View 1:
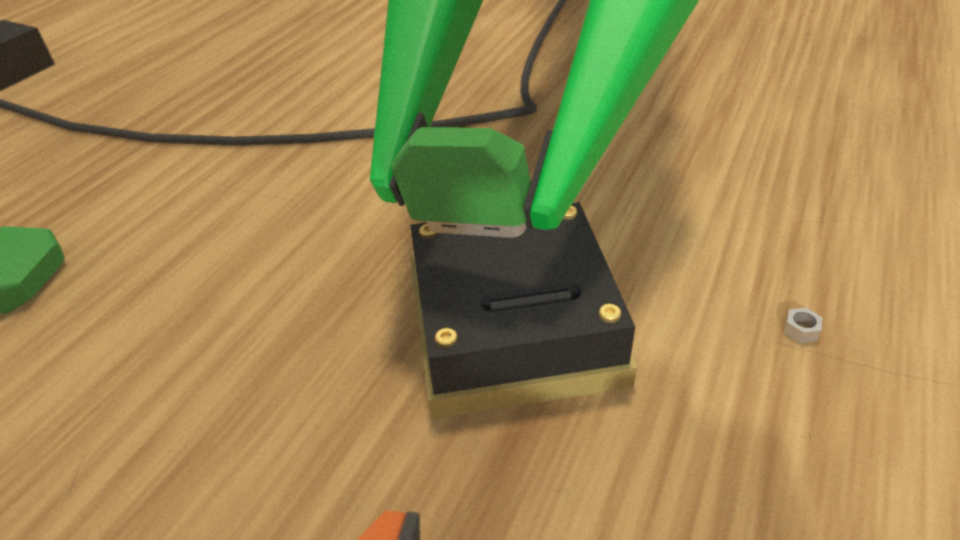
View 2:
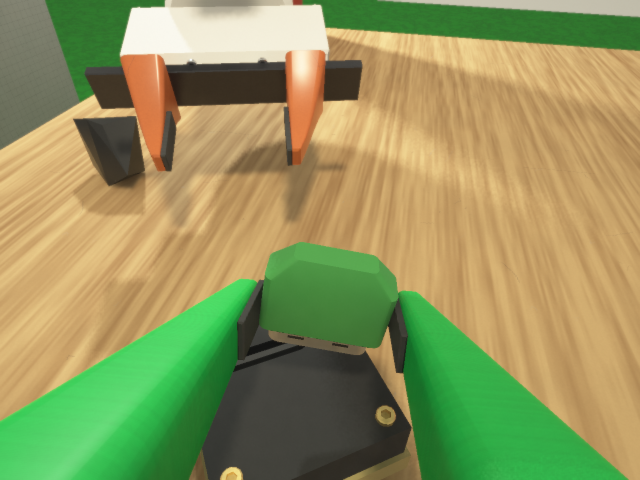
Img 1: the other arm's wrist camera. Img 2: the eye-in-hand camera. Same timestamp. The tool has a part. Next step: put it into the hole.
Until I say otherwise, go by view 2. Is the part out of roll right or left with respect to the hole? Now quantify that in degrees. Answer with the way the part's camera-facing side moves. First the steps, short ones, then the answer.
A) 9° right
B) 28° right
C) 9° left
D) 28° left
Across its bottom, its midline runs from x=268, y=331 to x=364, y=348
Matched to the hole, that would run from x=270, y=349 to x=359, y=330
So it's rolled about 28° left
Answer: D

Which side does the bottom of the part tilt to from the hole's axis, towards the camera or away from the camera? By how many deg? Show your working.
Bottom at x=317, y=339
30 mm back along its center line: x=337, y=258
If it were straight, that would be at x=319, y=262
The difference has a component of 5.1 px away from the camera
At about 2.75 px/mm, that's 5.1 / 2.75 = 1.9 mm
Its top leans asin(1.9 / 30) = 4° that way, so its bottom points towards the camera
Answer: Towards, 4°

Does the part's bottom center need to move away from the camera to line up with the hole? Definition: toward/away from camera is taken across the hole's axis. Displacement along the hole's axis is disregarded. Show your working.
View 2: bottom at x=317, y=339, hole at x=264, y=351
View 1: bottom at x=476, y=227, hole at x=530, y=297
Let g be the gap along the axis, d the offset away from view 2's camera, and s the offset to the right in view 2
s ≈ 16.1 mm
In view 2 it looks 1.4 mm out along the axis: 0.59 g + 0.8 d - 0.08 s = 1.4
In view 1 it looks 19.3 mm out along the axis: 0.71 g - 0.7 d + 0.07 s = 19.3
Solving: g = 16.7 mm, d = -9.0 mm
Answer: Yes

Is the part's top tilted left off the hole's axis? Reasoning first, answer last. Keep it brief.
Bottom at x=317, y=339
30 mm back along its center line: x=337, y=258
If it were straight, that would be at x=319, y=262
The difference has a component of 18.9 px right
At about 4.03 px/mm, that's 18.9 / 4.03 = 4.7 mm
Its top leans asin(4.7 / 30) = 9° that way, so its bottom points left
Answer: No

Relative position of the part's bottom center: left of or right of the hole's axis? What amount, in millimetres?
Right, 16.1 mm

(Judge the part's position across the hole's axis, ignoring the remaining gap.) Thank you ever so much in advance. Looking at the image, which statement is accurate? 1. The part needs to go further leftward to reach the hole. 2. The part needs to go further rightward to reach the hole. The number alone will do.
1
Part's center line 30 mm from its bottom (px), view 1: x=450, y=137
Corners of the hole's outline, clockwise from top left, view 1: x=478, y=295, x=577, y=281, x=583, y=298, x=483, y=313
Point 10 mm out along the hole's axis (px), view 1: x=531, y=270
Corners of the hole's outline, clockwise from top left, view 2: x=218, y=357, x=301, y=330, x=309, y=346, x=224, y=375
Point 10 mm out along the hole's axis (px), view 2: x=262, y=332
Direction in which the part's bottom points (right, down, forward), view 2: [-0.17, 0.81, 0.56]
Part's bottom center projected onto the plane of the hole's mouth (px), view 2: x=316, y=372
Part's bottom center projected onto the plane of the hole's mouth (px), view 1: x=479, y=271
